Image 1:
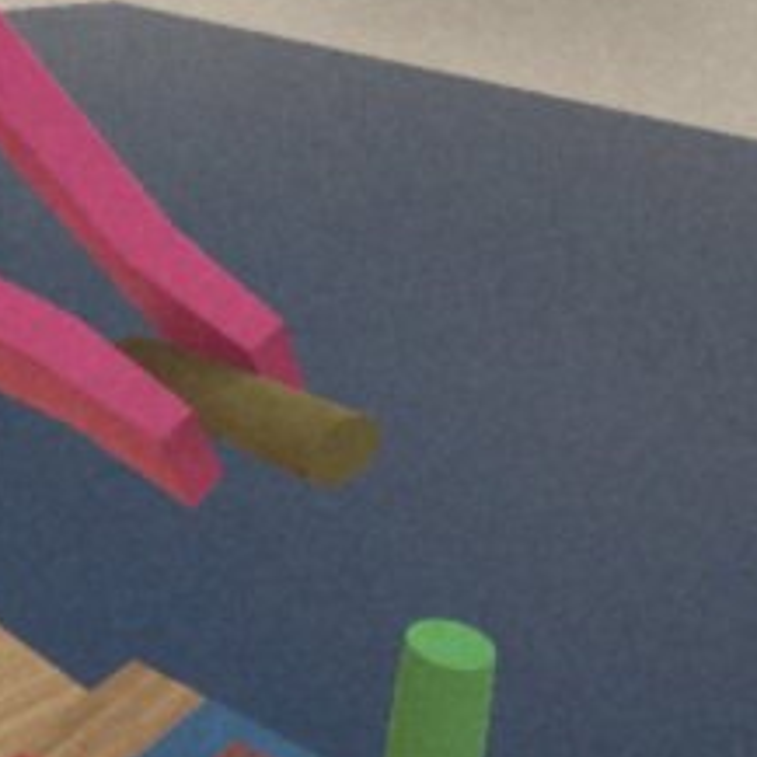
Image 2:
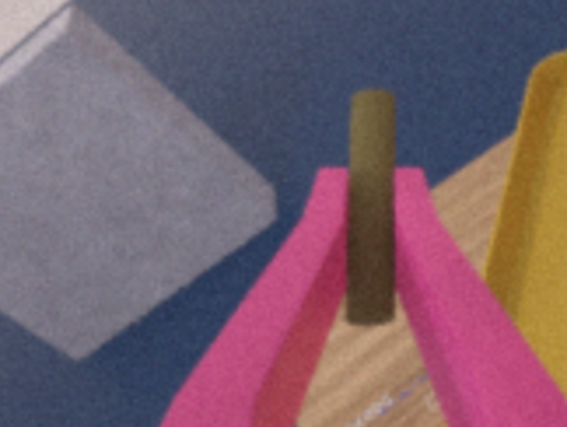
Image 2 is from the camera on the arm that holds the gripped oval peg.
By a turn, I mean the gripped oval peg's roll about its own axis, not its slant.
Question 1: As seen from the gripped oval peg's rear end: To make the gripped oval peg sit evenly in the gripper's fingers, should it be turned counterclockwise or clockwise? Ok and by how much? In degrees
8° clockwise

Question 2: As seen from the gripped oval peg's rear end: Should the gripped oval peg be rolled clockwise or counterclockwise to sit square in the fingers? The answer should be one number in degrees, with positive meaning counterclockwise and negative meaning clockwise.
-8
